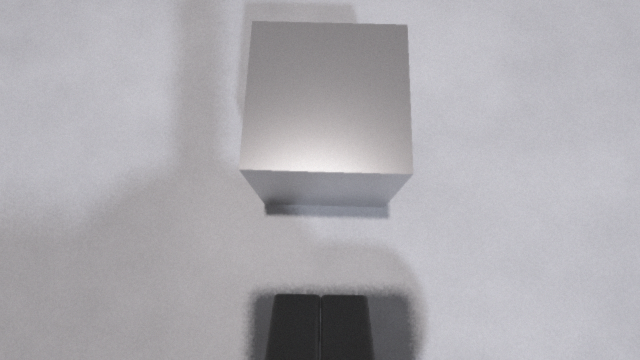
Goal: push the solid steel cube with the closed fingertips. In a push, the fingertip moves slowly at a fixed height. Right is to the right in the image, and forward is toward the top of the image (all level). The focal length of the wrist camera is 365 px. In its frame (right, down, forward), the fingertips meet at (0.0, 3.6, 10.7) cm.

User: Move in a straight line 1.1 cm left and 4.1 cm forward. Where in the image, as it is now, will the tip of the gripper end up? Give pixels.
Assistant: (285, 170)

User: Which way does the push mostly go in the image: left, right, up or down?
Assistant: up

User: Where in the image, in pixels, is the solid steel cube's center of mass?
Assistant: (326, 126)

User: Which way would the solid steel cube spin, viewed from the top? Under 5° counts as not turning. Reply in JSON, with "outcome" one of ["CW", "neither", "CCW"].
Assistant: {"outcome": "CW"}
